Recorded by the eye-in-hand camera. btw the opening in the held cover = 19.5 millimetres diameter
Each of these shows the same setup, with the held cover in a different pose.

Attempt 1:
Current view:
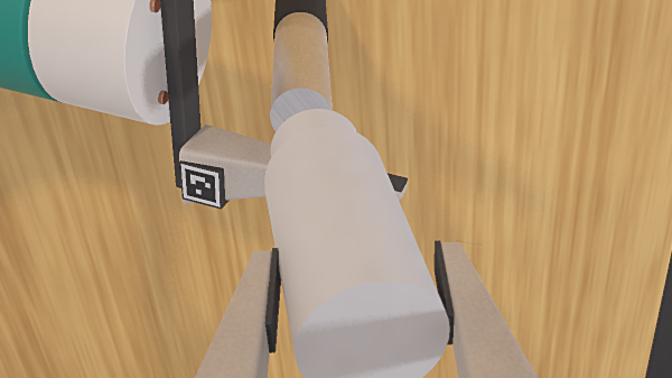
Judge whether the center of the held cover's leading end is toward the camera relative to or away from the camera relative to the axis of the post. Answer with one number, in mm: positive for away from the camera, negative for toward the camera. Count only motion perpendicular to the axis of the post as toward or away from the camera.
-10.6
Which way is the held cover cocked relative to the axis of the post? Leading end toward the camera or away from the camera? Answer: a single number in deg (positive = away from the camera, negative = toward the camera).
1
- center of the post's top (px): [301, 116]
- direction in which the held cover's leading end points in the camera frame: [-0.20, -0.55, 0.81]

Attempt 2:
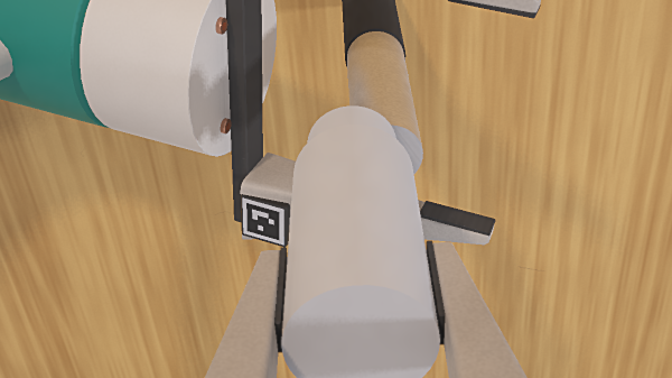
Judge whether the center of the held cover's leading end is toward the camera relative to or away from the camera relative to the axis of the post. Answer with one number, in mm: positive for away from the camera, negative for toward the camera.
-7.1
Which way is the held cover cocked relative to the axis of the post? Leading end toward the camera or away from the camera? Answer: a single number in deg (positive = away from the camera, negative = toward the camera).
1
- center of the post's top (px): [387, 155]
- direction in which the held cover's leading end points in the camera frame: [-0.03, -0.57, 0.82]

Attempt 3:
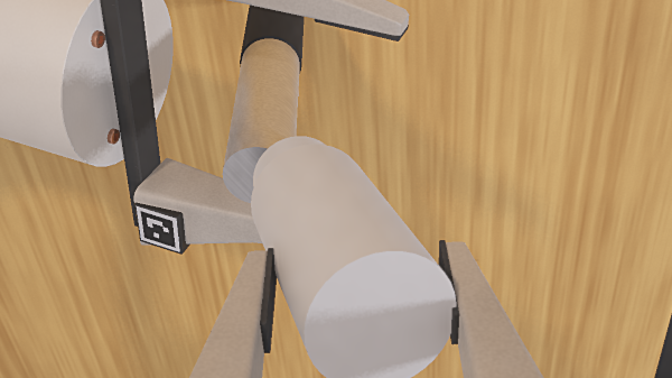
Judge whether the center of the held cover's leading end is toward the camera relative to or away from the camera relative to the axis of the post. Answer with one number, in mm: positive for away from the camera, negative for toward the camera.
-3.7
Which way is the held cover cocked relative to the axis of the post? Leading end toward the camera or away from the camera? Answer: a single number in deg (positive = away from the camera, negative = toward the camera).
16
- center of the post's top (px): [258, 176]
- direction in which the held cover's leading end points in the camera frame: [-0.29, -0.39, 0.87]

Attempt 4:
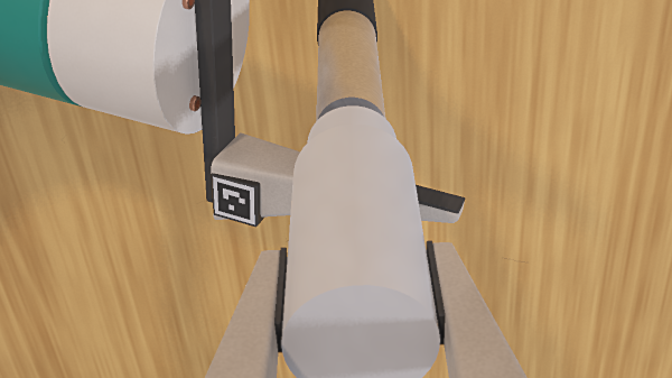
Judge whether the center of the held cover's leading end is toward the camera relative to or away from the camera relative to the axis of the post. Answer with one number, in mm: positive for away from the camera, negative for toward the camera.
0.0
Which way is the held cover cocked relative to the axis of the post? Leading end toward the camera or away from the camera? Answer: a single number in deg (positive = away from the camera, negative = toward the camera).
0
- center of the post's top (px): [351, 129]
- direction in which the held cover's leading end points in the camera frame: [-0.03, -0.57, 0.82]

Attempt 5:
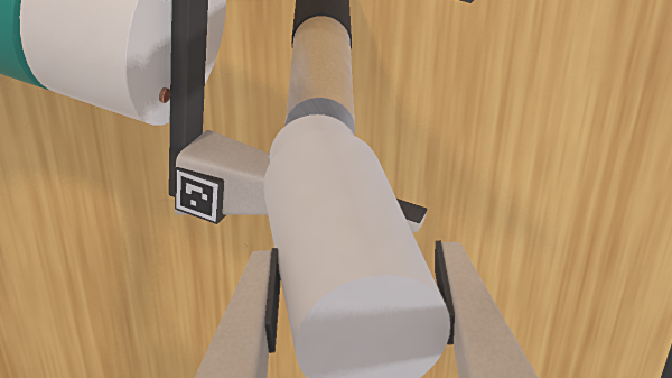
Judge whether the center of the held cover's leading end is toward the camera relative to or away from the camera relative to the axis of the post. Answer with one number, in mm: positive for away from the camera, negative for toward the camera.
1.9
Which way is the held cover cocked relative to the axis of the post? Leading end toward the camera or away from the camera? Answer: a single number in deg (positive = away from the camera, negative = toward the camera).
2
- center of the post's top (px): [319, 129]
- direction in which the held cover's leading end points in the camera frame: [-0.20, -0.52, 0.83]

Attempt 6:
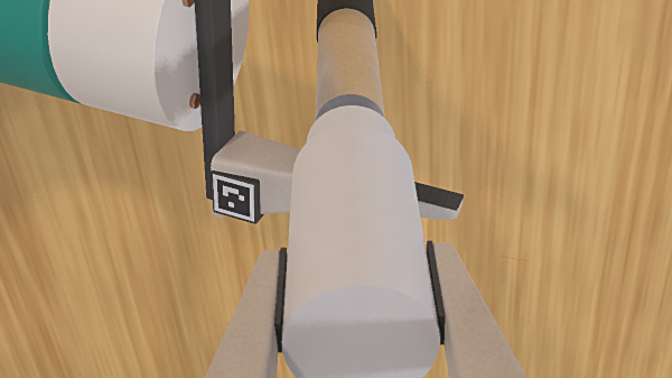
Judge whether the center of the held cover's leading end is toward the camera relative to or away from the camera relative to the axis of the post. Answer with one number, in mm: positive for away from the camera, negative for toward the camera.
0.0
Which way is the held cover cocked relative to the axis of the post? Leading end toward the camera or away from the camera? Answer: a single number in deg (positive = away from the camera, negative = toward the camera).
0
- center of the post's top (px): [350, 125]
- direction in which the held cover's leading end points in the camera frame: [-0.04, -0.57, 0.82]

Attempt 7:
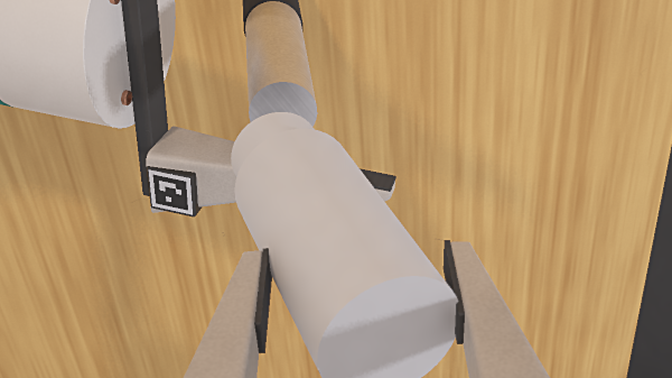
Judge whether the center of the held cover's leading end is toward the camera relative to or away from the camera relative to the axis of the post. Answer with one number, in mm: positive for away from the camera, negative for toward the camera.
-0.2
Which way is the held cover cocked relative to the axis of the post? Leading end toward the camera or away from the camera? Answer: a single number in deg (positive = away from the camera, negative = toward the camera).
-1
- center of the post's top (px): [283, 113]
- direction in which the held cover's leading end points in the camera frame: [-0.38, -0.53, 0.76]

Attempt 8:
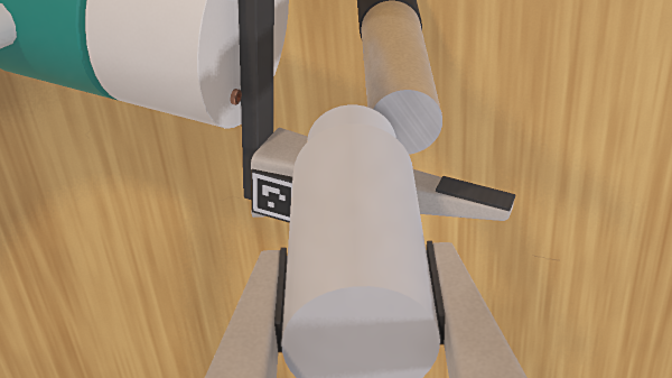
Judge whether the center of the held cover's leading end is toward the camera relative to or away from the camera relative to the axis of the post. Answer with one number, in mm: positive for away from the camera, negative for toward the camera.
3.9
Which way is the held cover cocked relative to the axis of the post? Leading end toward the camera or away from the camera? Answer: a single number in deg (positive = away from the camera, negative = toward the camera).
0
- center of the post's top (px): [405, 123]
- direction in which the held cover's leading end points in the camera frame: [-0.04, -0.57, 0.82]
